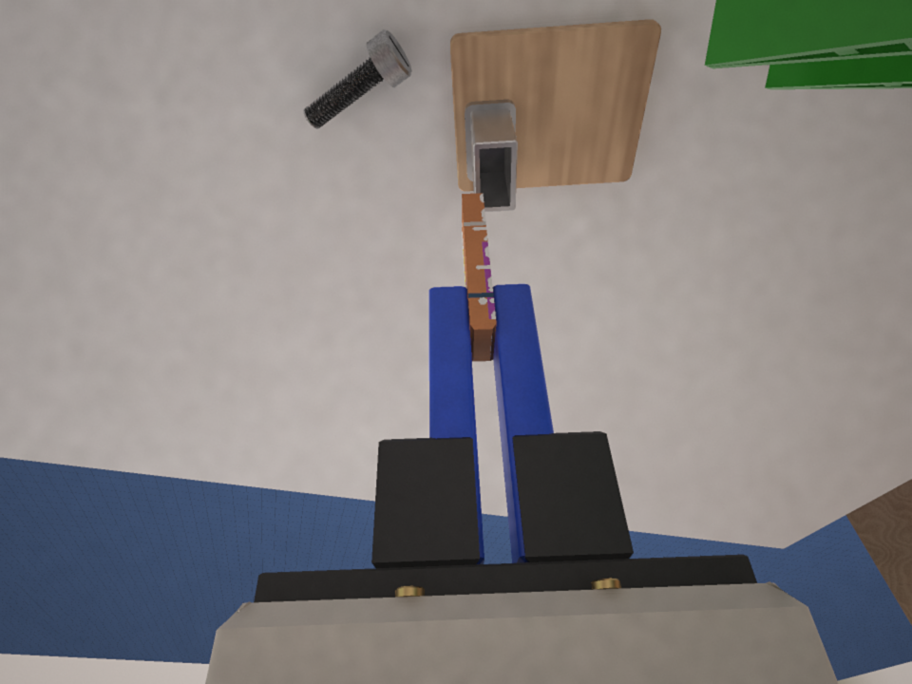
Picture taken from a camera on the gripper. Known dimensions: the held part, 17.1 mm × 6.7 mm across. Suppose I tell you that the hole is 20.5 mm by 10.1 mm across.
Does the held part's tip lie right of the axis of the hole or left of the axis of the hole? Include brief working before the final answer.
Leading end at (471, 212), hole at (495, 178)
Gap along the axis ≈ 6.0 mm
Pushed straight in, it lands at (471, 203)
Its miss has a component of 26.7 px left
Scale that way ≈ 3.02 px/mm
Offset = 26.7 / 3.02 = 8.8 mm
=> left
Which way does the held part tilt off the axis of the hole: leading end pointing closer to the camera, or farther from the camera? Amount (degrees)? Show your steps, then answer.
If it were straight, the held part would be seen about 31° from end-on
It's seen about 40° from end-on
Its tail end leans 40 - 31 = 9° farther from the camera, so its leading end points closer to the camera
=> 9° closer
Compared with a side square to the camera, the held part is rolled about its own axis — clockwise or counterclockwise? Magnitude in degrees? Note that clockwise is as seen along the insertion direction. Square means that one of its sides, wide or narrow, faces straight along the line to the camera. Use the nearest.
4° clockwise
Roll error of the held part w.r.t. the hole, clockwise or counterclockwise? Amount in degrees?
2° clockwise
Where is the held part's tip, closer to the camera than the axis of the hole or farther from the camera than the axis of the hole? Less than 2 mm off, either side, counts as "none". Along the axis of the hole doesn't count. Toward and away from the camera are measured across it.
farther
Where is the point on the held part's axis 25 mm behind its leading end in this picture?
(476, 268)
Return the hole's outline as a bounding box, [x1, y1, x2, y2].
[479, 147, 511, 208]
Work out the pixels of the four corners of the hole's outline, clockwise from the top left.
(479, 149), (511, 147), (510, 206), (480, 208)
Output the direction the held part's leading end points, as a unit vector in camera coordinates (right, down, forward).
[-0.03, -0.82, 0.57]
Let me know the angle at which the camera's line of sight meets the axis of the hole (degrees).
27
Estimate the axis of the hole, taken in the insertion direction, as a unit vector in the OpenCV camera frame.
[-0.01, -0.71, 0.70]
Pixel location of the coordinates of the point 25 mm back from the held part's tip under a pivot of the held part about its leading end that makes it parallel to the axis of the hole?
(474, 257)
